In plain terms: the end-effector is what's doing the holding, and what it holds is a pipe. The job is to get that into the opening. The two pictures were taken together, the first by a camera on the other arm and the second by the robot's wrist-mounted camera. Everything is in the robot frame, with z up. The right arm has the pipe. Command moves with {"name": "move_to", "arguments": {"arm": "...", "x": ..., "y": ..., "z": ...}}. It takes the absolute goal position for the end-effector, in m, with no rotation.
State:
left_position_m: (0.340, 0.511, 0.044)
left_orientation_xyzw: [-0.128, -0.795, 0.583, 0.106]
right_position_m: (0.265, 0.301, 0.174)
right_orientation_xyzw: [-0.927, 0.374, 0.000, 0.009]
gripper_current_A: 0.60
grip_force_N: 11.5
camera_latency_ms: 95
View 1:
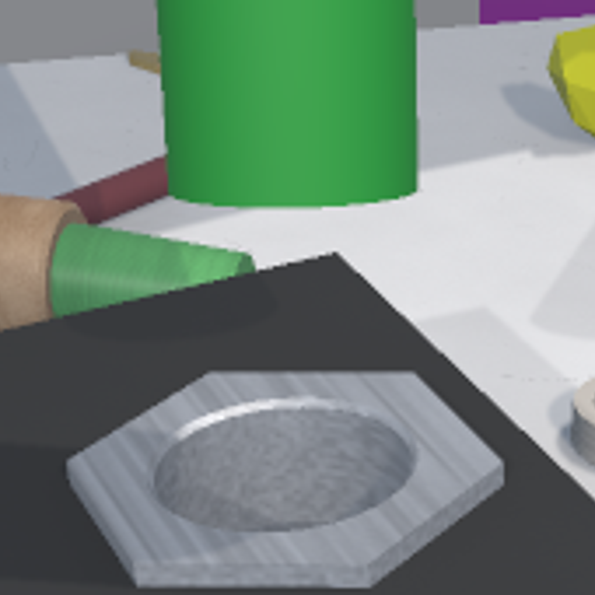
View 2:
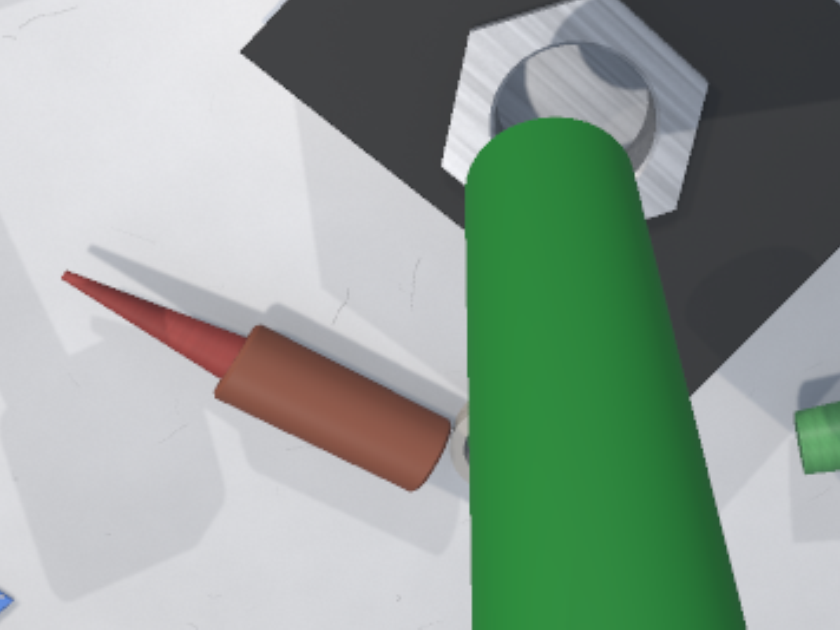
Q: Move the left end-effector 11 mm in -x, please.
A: {"name": "move_to", "arguments": {"arm": "left", "x": 0.329, "y": 0.511, "z": 0.044}}
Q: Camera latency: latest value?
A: 95 ms
